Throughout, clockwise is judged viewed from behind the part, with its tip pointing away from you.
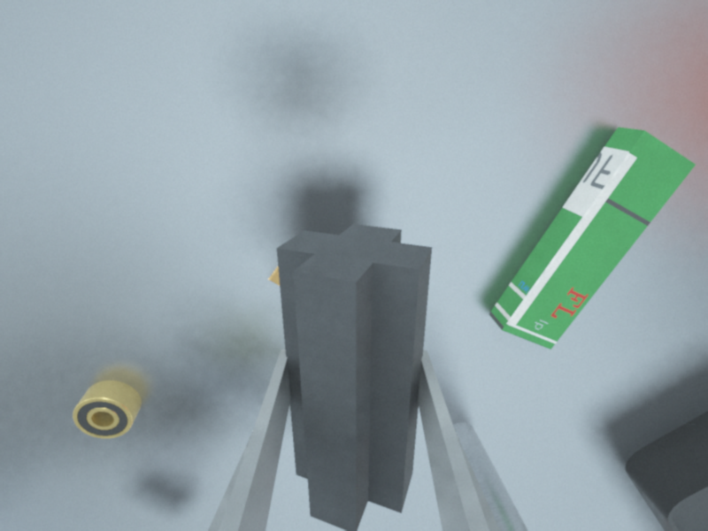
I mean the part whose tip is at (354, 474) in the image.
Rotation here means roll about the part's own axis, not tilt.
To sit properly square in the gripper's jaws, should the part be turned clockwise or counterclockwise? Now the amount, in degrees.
21° counterclockwise

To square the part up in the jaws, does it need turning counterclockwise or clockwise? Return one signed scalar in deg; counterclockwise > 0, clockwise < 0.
21
